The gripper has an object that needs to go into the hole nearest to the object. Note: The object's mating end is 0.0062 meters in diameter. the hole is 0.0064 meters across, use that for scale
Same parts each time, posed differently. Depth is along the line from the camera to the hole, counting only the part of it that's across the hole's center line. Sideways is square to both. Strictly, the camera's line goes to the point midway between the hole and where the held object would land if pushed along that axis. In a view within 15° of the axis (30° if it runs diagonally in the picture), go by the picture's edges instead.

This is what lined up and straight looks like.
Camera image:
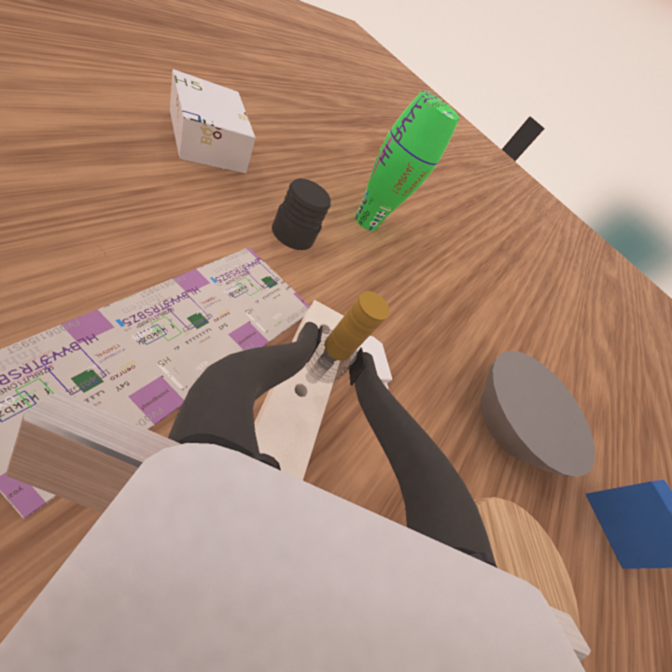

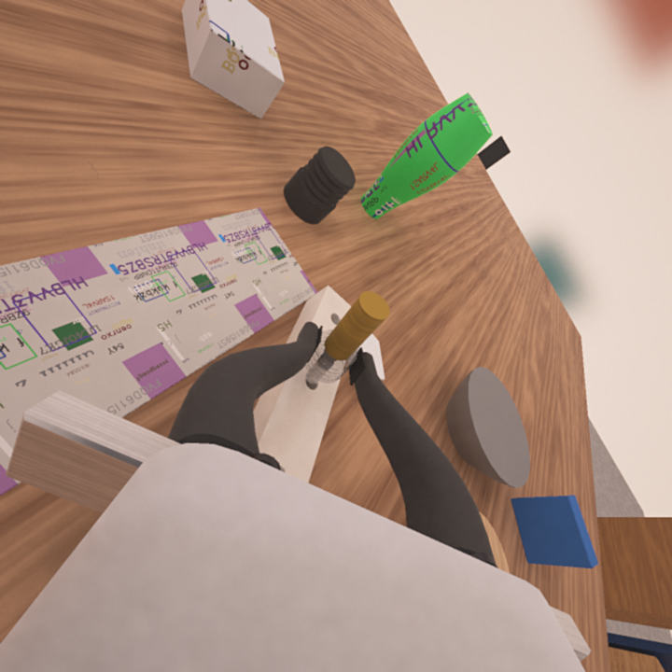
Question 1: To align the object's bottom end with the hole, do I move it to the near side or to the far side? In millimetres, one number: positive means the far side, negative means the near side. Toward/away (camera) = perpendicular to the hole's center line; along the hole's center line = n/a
+0.8
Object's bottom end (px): [312, 377]
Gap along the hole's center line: 2.0 mm

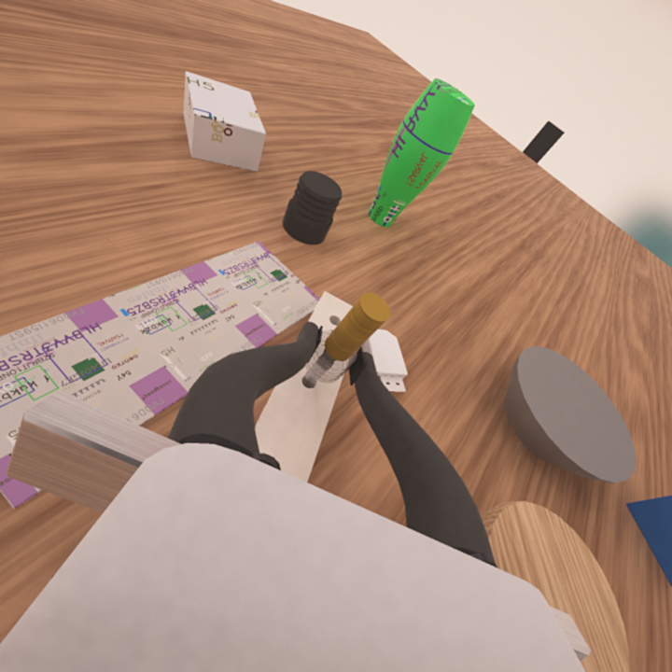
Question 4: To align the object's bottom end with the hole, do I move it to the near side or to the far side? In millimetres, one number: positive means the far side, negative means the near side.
-1.5
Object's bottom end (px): [311, 376]
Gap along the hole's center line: 1.9 mm

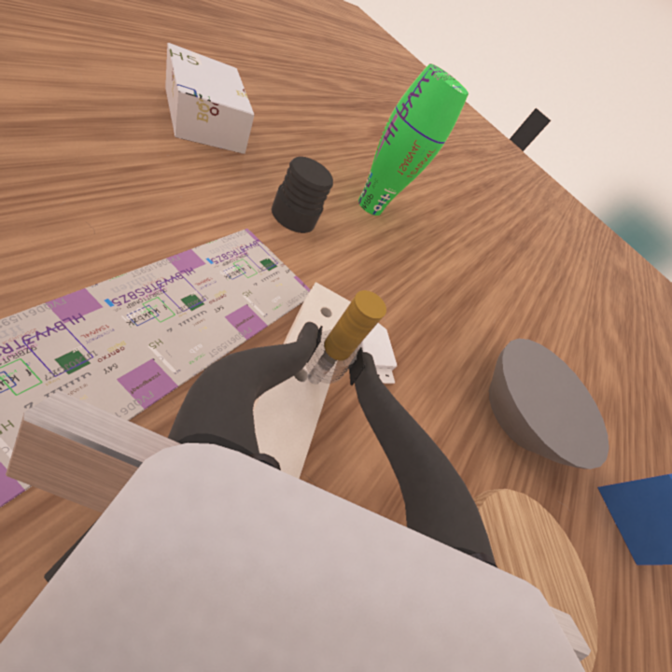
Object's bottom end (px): [314, 378]
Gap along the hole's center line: 1.9 mm

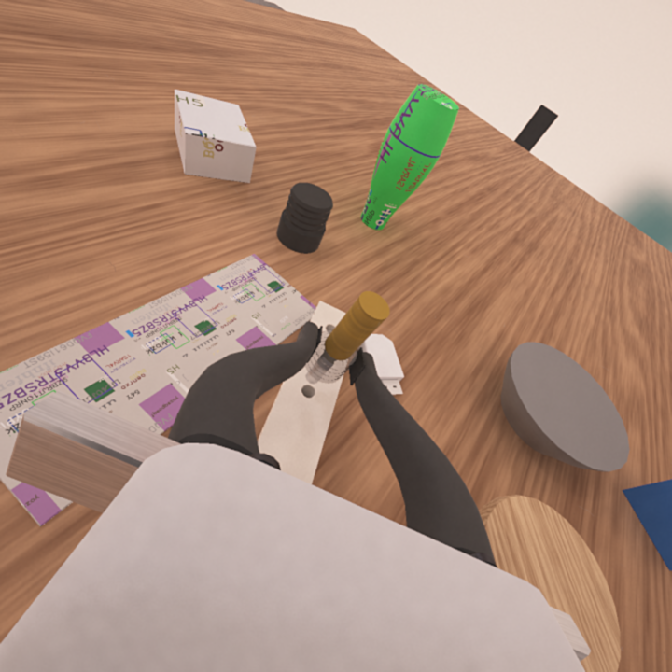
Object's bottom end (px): [312, 377]
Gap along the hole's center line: 10.6 mm

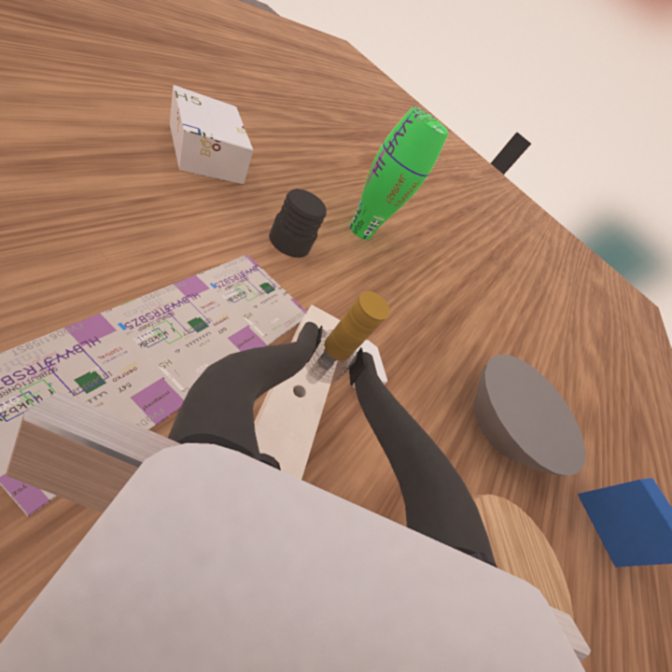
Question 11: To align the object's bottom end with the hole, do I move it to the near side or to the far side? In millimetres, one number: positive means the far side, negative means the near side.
+2.2
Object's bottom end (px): [312, 377]
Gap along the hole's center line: 16.9 mm

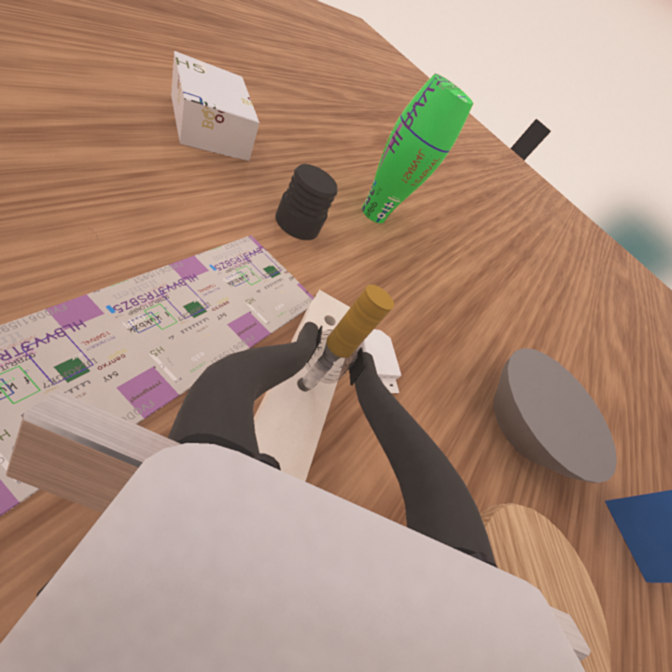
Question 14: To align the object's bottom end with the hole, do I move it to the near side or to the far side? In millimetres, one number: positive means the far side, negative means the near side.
-0.7
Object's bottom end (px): [308, 382]
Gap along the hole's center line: 2.0 mm
